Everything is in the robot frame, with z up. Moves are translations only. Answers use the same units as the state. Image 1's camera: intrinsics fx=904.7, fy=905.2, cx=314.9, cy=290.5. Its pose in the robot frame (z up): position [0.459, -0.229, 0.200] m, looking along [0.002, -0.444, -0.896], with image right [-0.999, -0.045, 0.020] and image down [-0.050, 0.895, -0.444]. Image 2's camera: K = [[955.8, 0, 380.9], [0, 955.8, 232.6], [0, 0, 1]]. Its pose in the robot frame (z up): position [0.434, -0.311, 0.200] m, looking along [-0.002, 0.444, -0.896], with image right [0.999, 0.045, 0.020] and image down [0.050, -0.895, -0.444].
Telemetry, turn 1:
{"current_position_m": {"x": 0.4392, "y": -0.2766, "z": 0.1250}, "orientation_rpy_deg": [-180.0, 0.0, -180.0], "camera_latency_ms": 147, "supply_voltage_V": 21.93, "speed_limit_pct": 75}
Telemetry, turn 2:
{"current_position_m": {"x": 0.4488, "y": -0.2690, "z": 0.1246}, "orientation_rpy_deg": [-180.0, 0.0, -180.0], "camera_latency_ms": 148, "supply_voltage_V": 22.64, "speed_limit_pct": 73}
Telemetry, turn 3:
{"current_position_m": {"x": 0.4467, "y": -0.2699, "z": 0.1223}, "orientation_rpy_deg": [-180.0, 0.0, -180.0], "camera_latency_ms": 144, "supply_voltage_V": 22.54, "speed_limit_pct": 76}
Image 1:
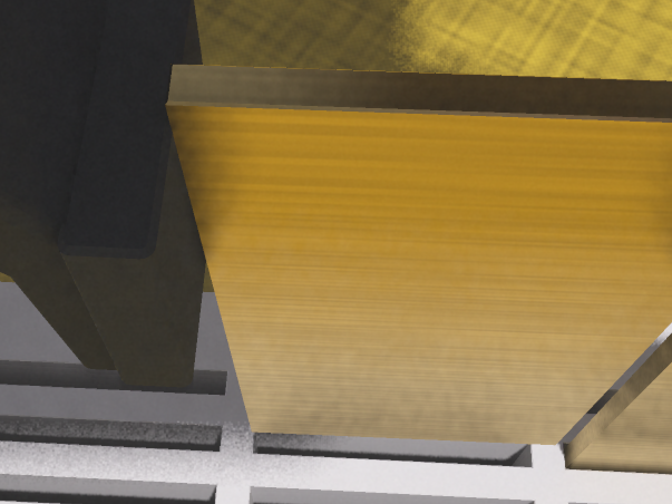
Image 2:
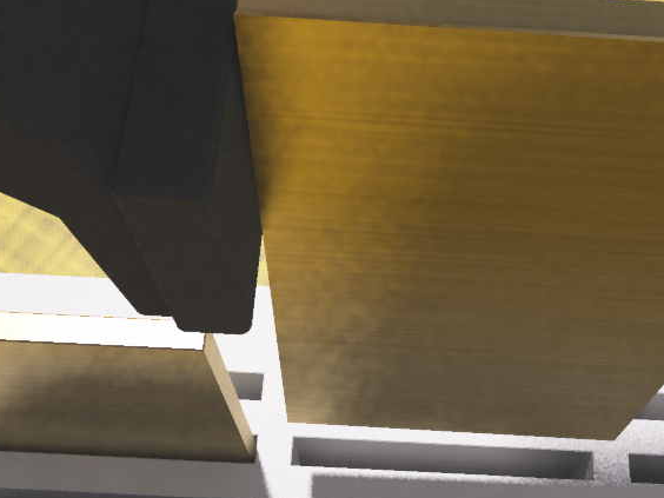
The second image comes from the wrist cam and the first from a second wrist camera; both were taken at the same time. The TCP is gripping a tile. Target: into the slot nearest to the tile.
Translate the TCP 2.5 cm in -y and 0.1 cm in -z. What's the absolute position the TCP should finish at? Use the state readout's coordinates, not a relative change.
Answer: {"x": 0.4467, "y": -0.2949, "z": 0.1213}
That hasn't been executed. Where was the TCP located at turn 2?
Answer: {"x": 0.4488, "y": -0.2690, "z": 0.1246}
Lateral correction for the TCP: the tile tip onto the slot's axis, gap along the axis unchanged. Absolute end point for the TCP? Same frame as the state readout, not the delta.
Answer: {"x": 0.4468, "y": -0.2716, "z": 0.1223}
